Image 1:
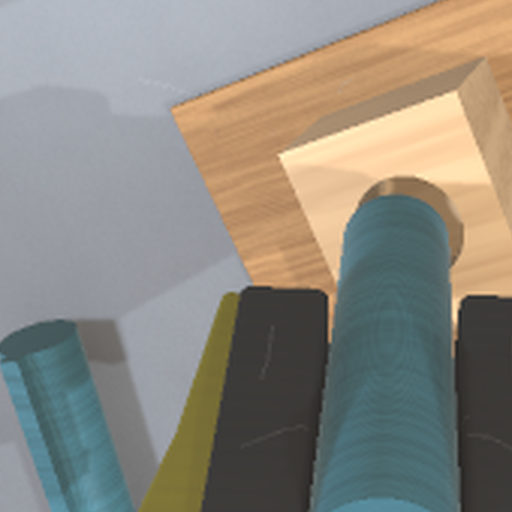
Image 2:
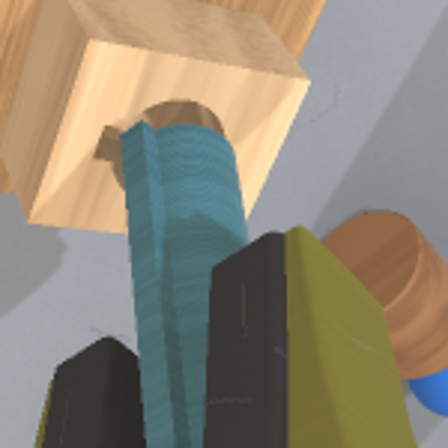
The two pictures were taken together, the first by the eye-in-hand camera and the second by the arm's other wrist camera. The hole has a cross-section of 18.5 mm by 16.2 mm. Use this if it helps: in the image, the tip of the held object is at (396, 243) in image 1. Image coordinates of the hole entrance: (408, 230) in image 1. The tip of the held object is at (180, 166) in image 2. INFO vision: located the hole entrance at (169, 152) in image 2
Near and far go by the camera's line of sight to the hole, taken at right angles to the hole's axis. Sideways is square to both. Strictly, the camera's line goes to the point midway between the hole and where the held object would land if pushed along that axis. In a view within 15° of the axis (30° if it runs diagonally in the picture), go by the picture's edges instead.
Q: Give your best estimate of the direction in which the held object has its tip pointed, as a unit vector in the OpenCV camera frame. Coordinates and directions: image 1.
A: [0.04, -0.54, 0.84]
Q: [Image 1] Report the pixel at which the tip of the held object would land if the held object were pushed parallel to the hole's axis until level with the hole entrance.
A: (404, 231)
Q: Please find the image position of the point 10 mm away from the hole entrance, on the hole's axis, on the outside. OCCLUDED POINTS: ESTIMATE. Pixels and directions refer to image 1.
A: (388, 257)
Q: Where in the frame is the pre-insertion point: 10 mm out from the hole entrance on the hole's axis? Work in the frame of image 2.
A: (192, 194)
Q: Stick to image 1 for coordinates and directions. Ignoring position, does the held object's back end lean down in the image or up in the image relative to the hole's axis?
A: Down
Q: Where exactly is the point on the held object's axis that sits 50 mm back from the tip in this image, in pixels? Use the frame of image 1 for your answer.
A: (387, 461)
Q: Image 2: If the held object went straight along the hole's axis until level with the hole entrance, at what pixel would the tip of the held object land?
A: (170, 148)
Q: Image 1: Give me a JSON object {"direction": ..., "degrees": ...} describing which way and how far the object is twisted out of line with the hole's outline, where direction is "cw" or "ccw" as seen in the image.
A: {"direction": "cw", "degrees": 26.0}
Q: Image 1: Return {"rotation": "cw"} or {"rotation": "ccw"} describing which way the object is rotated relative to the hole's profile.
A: {"rotation": "cw"}
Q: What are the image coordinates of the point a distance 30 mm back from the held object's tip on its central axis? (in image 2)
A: (203, 344)
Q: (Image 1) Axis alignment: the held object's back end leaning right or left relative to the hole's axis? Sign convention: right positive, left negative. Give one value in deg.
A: 15.1
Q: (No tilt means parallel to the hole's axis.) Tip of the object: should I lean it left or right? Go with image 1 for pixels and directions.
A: Right.
